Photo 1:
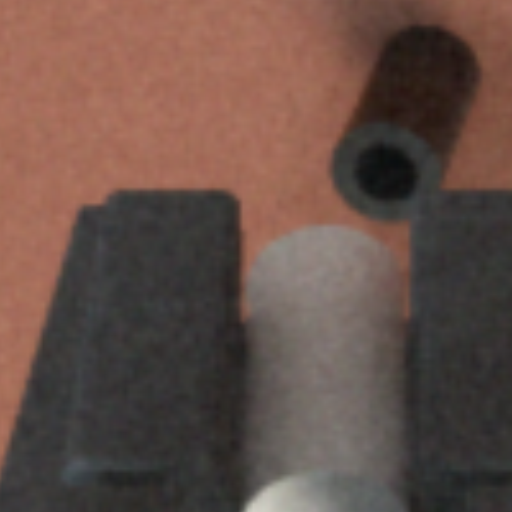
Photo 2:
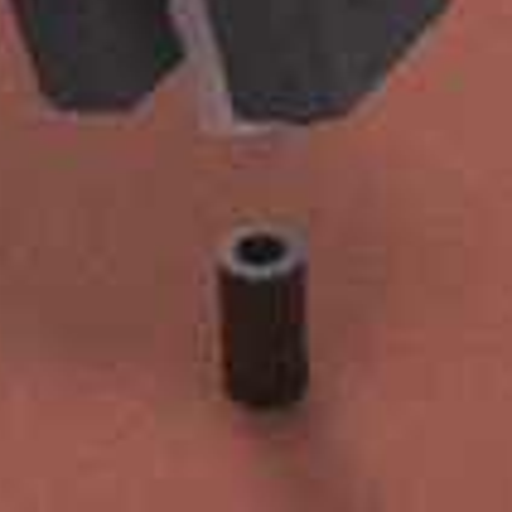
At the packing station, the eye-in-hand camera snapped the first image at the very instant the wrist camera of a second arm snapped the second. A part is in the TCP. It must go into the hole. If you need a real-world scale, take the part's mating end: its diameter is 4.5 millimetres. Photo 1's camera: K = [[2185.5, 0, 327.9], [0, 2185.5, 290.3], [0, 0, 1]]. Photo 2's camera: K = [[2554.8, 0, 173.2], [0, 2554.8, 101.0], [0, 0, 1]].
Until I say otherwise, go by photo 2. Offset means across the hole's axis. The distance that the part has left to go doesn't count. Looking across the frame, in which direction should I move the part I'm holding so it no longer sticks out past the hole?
To the left.

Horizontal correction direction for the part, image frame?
left

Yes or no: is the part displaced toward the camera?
Yes

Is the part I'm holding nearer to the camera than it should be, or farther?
It's nearer than it should be.

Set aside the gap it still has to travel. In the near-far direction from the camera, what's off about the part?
It's too near the camera.
